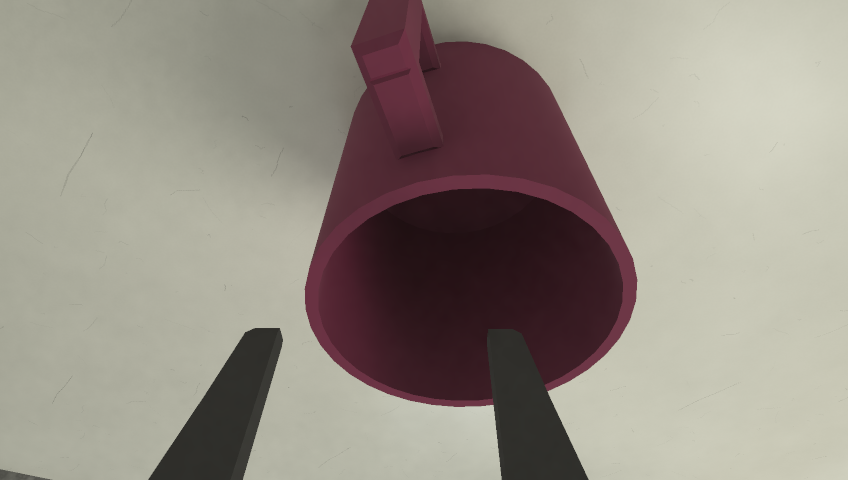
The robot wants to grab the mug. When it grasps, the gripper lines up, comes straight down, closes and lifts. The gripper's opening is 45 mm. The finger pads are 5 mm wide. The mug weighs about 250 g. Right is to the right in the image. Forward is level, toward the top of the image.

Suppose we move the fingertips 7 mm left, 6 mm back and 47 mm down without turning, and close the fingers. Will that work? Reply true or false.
true

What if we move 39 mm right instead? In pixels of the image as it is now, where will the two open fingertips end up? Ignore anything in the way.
(460, 335) and (668, 336)
